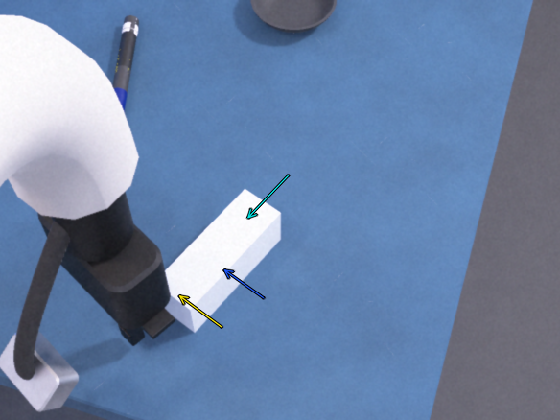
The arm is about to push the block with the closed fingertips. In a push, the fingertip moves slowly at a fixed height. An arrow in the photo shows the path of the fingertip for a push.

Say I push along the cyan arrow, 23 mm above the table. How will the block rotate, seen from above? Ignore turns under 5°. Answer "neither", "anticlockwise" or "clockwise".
neither
